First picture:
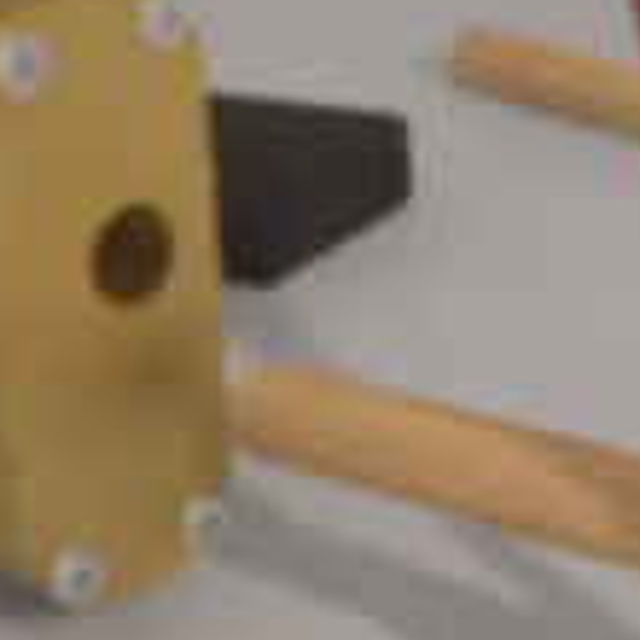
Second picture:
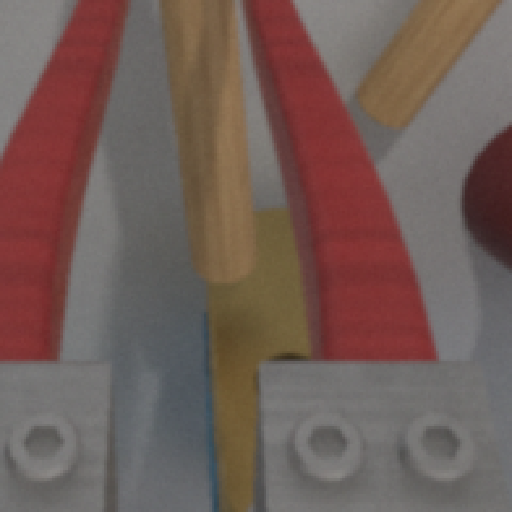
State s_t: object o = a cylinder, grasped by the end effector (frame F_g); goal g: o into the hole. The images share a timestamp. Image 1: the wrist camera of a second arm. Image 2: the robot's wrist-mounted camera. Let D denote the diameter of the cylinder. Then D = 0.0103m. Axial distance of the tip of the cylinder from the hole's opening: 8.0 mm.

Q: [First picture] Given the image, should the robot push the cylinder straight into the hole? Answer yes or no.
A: No. Swing the cylinder's tail end 4.8° down in the image, pivoting on its tip. Move the cylinder 9.6 mm up in the image and 16.7 mm closer to the camera. Then push it straight in.
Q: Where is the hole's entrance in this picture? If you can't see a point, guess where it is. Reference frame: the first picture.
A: (132, 256)
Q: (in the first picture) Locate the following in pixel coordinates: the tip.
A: (258, 408)
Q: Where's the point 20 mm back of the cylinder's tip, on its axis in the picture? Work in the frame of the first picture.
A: (397, 446)
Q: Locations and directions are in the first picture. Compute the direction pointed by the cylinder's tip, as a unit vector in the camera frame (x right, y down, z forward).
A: [-0.60, -0.28, 0.75]
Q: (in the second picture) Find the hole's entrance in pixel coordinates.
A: (291, 382)
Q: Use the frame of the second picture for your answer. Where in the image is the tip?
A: (224, 261)
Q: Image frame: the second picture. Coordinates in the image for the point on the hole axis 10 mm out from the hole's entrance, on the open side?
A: (291, 335)
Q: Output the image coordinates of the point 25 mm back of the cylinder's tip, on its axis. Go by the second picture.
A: (212, 145)
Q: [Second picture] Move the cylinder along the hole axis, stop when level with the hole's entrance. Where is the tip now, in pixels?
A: (225, 297)
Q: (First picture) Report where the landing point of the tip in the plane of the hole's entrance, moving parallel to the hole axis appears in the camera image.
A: (210, 388)
